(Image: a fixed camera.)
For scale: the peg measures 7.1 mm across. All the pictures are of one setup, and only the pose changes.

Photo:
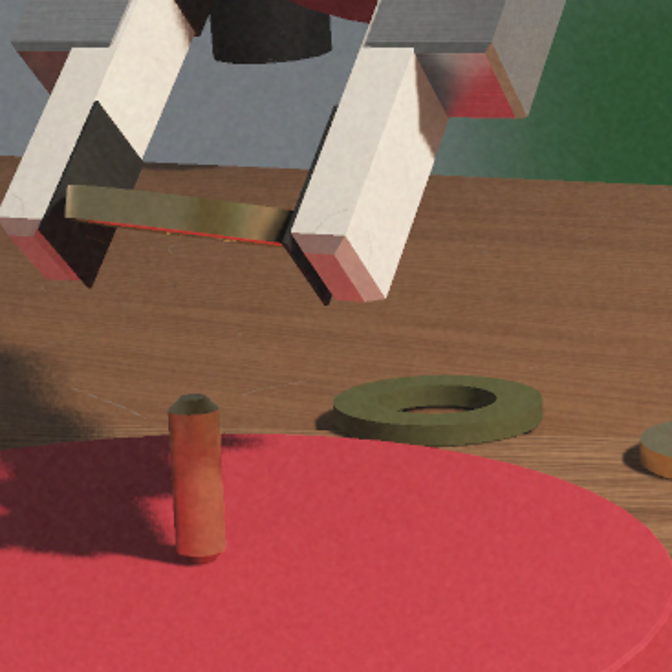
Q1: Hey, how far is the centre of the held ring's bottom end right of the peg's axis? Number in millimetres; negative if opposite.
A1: 2.5
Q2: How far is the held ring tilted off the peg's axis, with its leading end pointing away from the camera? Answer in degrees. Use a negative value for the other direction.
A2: -10
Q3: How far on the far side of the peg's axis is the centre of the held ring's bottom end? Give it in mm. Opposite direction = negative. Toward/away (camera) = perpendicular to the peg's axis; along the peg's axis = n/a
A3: -1.5
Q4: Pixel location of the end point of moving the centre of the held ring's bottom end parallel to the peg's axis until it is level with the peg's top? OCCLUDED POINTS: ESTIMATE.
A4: (210, 398)

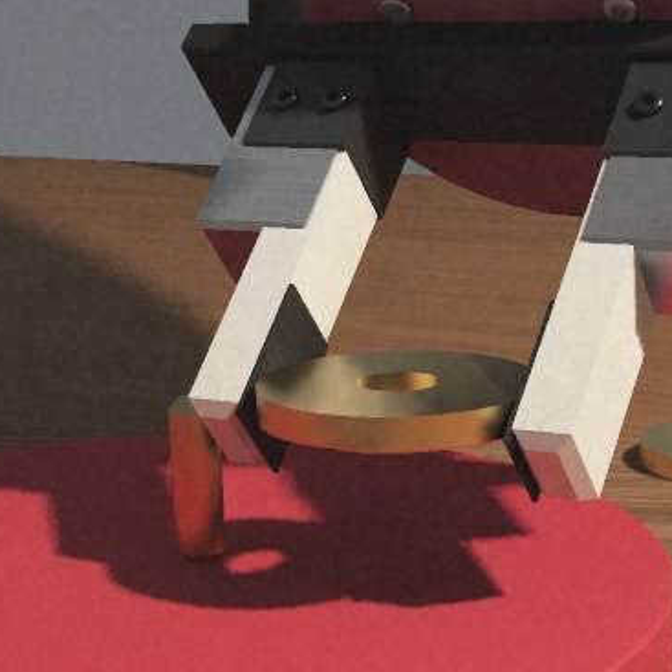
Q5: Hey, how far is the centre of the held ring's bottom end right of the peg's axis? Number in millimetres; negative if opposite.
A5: 27.7
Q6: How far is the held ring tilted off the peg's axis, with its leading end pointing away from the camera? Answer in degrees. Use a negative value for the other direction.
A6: 0
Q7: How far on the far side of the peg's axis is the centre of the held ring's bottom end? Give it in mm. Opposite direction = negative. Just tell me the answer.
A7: -15.7
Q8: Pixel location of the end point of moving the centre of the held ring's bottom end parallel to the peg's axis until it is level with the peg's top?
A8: (399, 416)

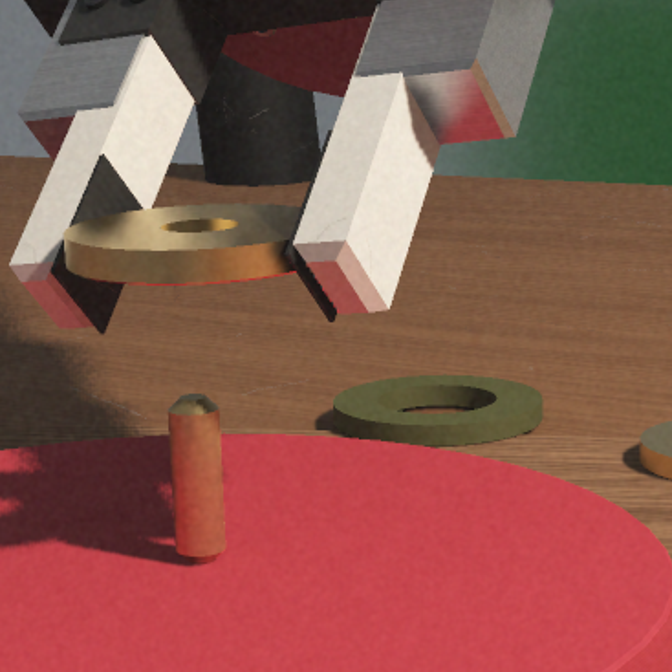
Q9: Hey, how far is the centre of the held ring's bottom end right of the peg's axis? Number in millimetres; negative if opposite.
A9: 2.2
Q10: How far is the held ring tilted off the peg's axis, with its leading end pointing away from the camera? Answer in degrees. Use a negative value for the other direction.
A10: 1
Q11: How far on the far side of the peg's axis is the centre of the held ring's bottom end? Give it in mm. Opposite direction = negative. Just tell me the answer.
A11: 3.8
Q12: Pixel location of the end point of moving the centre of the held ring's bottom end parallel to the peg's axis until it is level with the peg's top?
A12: (208, 389)

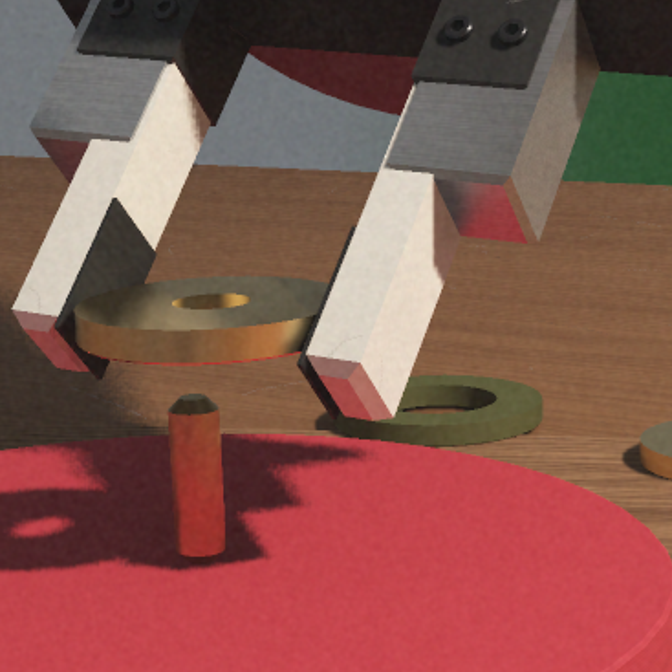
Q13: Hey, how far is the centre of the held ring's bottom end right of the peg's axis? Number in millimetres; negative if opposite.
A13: 3.3
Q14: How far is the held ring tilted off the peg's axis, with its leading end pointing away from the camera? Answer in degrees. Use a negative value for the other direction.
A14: 0
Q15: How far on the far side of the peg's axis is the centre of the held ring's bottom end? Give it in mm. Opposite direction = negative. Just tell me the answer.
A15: -1.1
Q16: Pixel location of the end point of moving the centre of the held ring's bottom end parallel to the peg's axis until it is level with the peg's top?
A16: (216, 397)
